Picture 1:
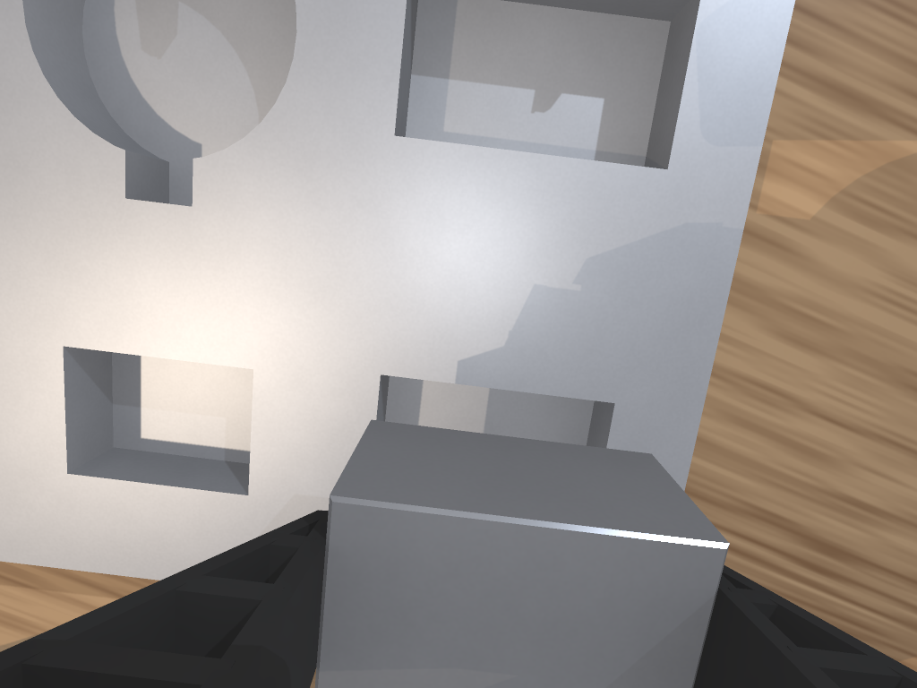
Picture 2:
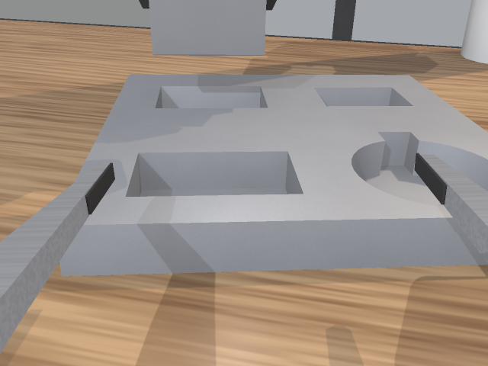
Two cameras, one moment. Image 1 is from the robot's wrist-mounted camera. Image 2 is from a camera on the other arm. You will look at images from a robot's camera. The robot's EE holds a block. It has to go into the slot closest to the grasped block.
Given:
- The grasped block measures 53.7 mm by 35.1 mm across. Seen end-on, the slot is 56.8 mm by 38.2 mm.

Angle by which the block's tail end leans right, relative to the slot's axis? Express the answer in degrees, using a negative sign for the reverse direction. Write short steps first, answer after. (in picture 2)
Leading end at (208, 47)
20 mm back along its center line: (208, 6)
If it were straight, that would be at (208, 6)
The difference has a component of 0.0 px left
At about 2.03 px/mm, that's 0.0 / 2.03 = 0.0 mm
Its tail end leans asin(0.0 / 20) = 0° that way
So: 0
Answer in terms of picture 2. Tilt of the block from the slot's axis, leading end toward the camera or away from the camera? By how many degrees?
0°
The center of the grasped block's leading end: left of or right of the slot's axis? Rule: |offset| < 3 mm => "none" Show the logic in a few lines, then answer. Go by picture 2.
Leading end at (208, 47), slot at (211, 96)
Gap along the axis ≈ 25.8 mm
Pushed straight in, it lands at (209, 96)
Its miss has a component of 2.5 px left
Scale that way ≈ 1.87 px/mm
Offset = 2.5 / 1.87 = 1.3 mm
So: none
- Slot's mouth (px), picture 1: (487, 462)
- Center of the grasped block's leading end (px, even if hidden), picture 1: (498, 518)
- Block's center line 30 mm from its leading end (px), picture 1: (511, 633)
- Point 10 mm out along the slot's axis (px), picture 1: (489, 481)
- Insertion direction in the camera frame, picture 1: [0.02, -0.19, 0.98]
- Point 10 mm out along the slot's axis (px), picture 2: (211, 78)
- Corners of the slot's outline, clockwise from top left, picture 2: (161, 86), (260, 86), (268, 107), (155, 108)
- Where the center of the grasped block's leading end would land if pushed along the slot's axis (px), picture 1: (492, 463)
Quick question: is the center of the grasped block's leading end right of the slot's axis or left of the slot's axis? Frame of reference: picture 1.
Right
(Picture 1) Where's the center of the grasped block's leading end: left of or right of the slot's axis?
Right
